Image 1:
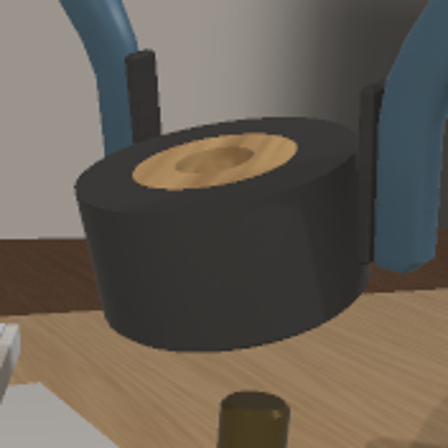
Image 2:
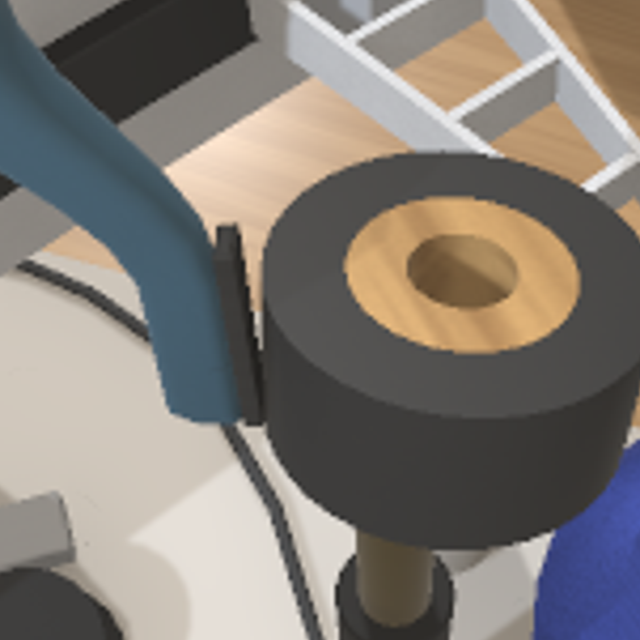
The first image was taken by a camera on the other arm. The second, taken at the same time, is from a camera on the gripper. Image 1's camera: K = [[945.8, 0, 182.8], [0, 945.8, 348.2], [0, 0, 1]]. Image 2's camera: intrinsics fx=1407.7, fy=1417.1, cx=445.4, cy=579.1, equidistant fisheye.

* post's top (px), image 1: (255, 400)
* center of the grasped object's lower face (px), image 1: (235, 290)
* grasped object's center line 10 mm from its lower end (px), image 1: (224, 221)
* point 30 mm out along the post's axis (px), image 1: (276, 182)
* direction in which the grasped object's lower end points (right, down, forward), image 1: [0.17, 0.87, 0.46]
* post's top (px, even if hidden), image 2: (396, 473)
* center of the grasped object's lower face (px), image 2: (445, 410)
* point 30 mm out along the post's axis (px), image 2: (398, 339)
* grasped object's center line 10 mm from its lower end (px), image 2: (454, 337)
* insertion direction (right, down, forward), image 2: [-0.04, 0.33, 0.94]
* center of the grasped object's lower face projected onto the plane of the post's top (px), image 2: (440, 470)
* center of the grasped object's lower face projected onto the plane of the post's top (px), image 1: (227, 392)
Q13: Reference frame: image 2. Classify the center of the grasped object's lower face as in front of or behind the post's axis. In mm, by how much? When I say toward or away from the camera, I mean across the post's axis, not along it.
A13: 0.7 mm behind
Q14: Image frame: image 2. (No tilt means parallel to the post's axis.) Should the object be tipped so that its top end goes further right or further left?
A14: left
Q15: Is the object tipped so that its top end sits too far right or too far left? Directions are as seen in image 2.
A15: right
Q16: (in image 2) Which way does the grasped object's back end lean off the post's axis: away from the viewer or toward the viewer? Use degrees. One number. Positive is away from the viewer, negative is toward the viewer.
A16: 17.3
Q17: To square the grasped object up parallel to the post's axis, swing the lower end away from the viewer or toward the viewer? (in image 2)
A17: away
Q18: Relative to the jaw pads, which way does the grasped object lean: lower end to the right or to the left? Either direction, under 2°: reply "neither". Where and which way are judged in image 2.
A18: left
